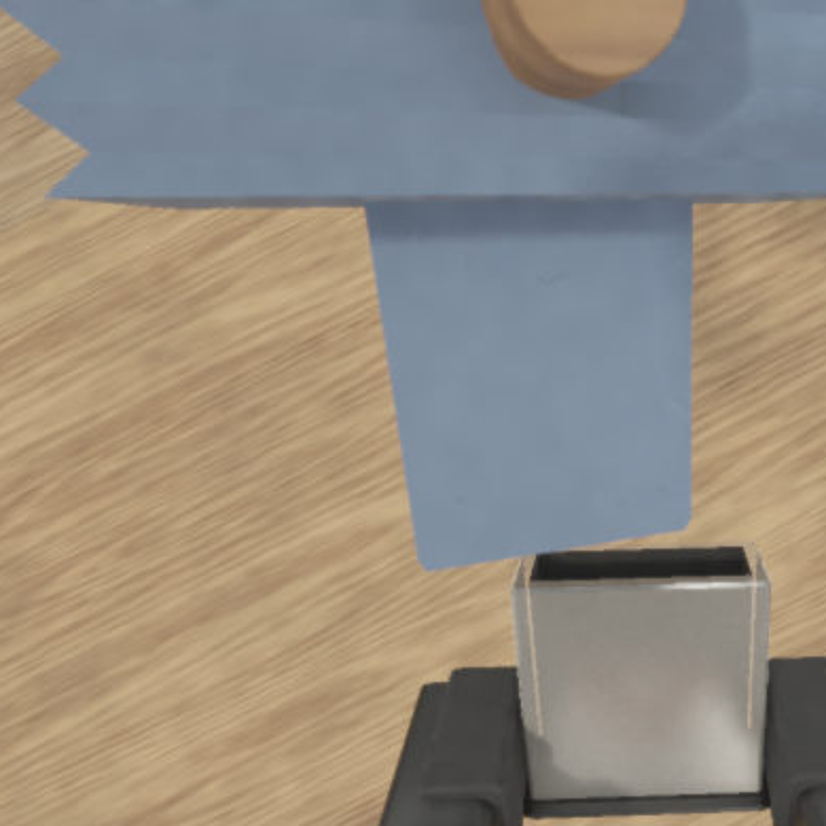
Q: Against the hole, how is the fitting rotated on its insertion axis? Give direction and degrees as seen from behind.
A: Anticlockwise 18°

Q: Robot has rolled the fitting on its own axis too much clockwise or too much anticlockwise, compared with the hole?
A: anticlockwise

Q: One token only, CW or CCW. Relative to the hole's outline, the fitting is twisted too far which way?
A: CCW

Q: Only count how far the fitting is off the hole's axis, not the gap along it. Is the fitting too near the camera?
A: Yes

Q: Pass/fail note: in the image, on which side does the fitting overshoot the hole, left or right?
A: Left

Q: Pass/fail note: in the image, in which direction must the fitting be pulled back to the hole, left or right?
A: Right

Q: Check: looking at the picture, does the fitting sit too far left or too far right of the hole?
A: Too far left
